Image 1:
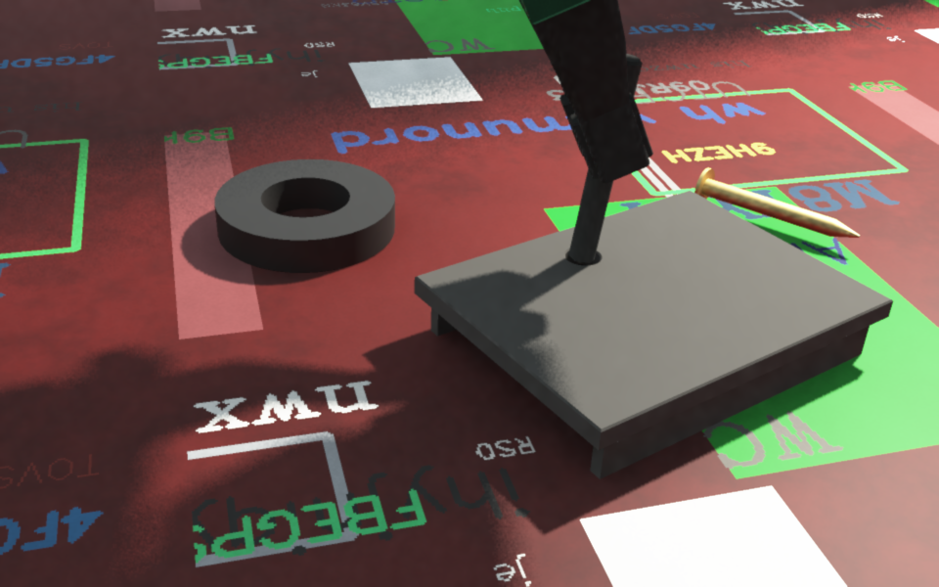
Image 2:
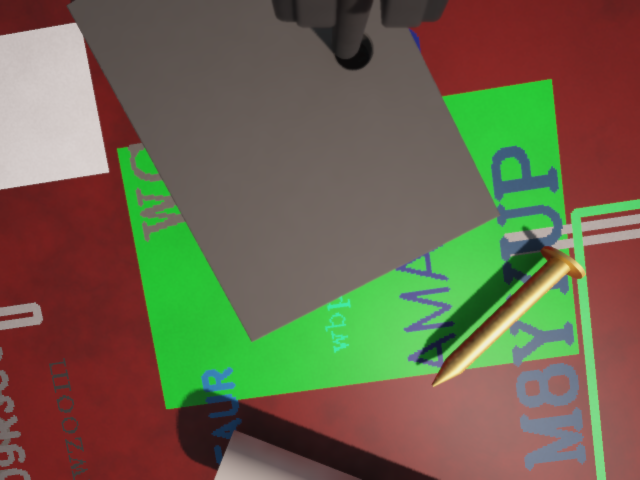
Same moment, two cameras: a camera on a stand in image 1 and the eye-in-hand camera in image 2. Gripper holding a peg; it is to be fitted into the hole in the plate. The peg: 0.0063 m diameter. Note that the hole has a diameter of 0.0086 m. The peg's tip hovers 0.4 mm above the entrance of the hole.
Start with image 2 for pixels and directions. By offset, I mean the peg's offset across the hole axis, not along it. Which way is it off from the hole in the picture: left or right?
Left
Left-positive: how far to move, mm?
-2 mm
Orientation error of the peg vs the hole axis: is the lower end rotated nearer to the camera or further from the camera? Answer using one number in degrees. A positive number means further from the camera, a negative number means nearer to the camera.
6.4
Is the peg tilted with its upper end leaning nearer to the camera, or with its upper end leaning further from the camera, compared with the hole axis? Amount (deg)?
nearer, 6.4 degrees
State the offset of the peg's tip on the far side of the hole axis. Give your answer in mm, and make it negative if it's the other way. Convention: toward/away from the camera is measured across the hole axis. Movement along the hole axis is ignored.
1
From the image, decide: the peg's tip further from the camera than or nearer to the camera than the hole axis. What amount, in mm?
further, 1 mm
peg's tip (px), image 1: (581, 258)
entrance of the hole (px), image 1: (582, 255)
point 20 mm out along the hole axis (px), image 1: (591, 181)
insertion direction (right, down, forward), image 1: [-0.04, 0.85, 0.53]
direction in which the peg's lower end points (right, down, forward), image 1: [-0.15, 0.84, 0.52]
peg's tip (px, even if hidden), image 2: (345, 44)
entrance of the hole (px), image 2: (353, 49)
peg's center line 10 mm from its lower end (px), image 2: (348, 26)
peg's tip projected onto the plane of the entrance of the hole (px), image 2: (345, 45)
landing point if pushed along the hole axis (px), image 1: (580, 259)
